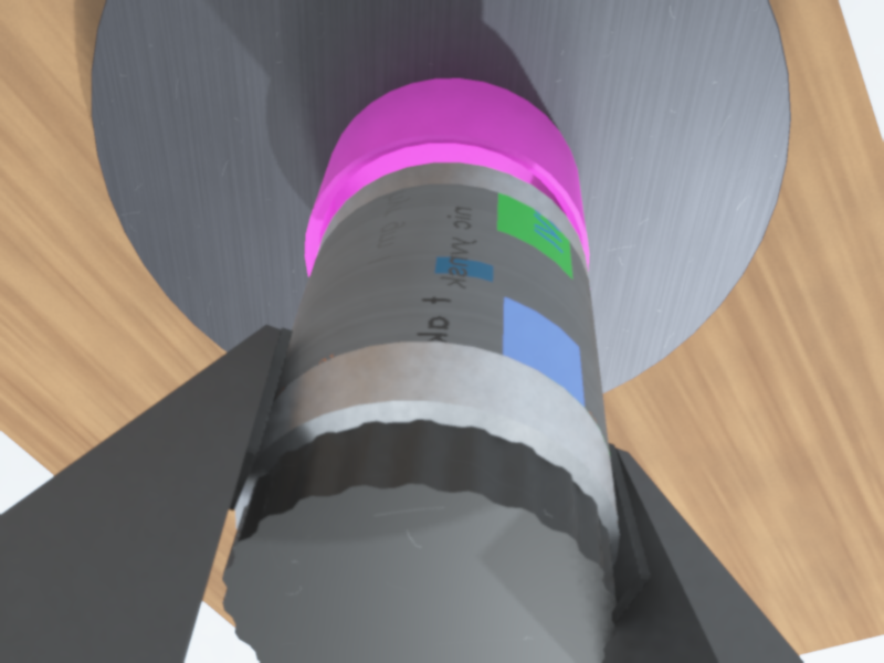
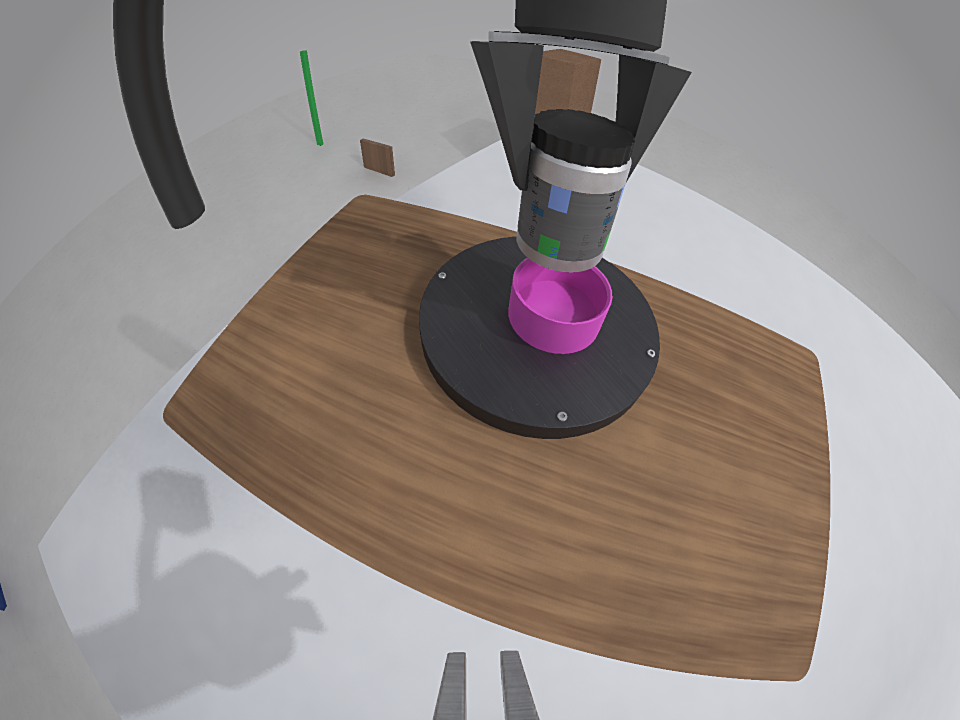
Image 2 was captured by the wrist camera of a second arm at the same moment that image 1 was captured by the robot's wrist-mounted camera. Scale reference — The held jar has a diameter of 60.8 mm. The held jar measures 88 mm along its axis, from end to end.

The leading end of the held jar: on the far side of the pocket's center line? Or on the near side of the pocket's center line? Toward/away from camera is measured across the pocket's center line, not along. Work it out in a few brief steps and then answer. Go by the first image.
The first image: leading end at [451, 279], pocket at [446, 265]
The second image: leading end at [559, 244], pocket at [563, 284]
Let g be the gap along the axis, d the offset away from the first image's camera, and s the offset to the right in the first image
s ≈ 1.7 mm
In the first image it looks 3.1 mm out along the axis: 0.55 g + 0.83 d - 0.01 s = 3.1
In the second image it looks 26.4 mm out along the axis: 0.73 g - 0.42 d + 0.53 s = 26.4
Solving: g = 26.9 mm, d = -14.0 mm
So: Near side
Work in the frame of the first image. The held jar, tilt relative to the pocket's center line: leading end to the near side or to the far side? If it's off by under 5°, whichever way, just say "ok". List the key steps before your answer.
If it were straight, the held jar would be seen about 35° from end-on
It's seen about 34° from end-on
Its rear end leans 35 - 34 = 1° to the near side, so its leading end points to the far side
So: ok
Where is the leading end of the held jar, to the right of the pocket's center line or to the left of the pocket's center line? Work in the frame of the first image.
Right
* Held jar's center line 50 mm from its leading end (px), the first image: [436, 435]
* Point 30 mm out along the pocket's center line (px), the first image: [439, 336]
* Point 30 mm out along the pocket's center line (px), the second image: [572, 253]
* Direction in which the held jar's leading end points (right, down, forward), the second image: [-0.03, 0.56, 0.83]
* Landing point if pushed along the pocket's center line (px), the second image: [553, 272]
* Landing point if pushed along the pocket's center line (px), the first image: [457, 219]
